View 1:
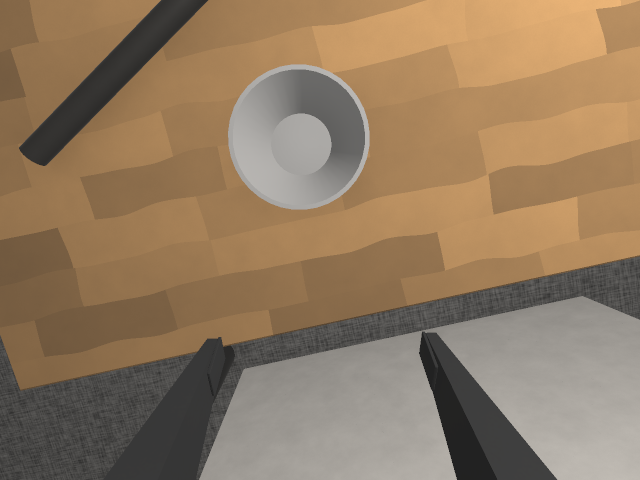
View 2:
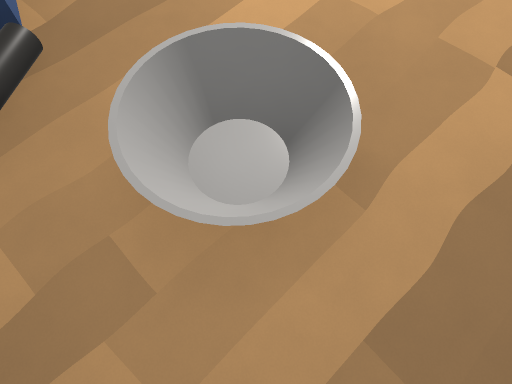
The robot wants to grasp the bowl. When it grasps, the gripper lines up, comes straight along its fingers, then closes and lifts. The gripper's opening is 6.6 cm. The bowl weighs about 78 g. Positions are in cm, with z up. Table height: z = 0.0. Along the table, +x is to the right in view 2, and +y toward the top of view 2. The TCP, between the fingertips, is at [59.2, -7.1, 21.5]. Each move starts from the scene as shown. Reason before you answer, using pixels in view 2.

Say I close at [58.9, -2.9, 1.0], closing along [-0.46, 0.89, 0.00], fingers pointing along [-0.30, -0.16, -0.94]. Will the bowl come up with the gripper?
Open fingertips: [321, 142] and [401, 254]
Their height above the table: 1.0 cm
Way in: a finger hits the bowl at [351, 85].
Answer: No

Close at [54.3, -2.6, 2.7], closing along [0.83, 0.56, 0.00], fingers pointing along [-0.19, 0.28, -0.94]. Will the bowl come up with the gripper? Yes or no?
Open fingertips: [195, 210] and [320, 136]
Their height above the table: 2.7 cm
Way in: a finger hits the bowl at [203, 214].
Answer: No
